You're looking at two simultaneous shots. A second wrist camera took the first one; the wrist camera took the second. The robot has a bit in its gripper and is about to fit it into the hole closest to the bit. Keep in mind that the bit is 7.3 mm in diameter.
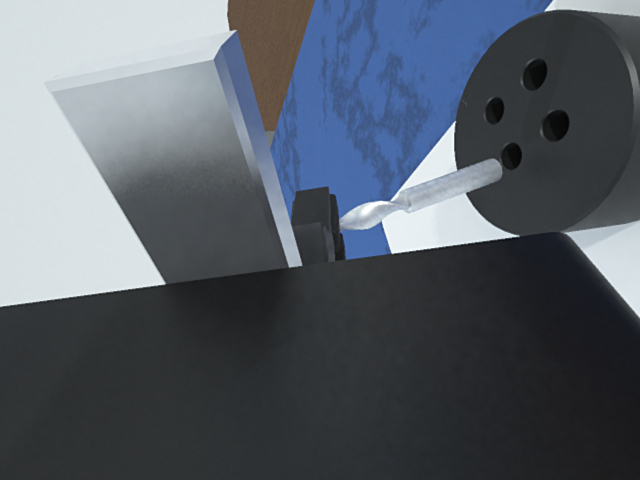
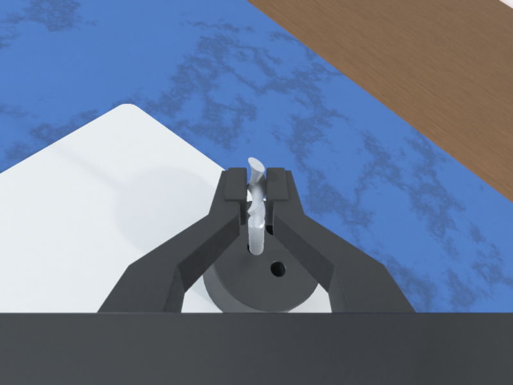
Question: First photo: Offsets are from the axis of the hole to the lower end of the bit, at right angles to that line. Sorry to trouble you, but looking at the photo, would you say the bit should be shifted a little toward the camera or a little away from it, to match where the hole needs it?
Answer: away
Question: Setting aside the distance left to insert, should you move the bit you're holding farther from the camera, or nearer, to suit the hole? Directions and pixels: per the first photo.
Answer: Farther
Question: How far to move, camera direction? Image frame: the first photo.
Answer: 3.9 mm away from the camera.
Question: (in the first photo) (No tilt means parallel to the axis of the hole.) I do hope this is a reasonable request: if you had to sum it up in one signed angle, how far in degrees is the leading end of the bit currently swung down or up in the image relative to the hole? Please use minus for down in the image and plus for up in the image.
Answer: +14°
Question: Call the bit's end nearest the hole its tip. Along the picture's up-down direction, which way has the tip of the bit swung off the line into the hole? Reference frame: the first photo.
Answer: Upward
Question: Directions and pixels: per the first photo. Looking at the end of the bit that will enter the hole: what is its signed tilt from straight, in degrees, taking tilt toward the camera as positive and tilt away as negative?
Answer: 6°
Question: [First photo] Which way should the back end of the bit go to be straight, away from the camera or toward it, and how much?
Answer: Toward the camera, 6 degrees.
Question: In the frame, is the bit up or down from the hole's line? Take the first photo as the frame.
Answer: It's down from the line in the frame.
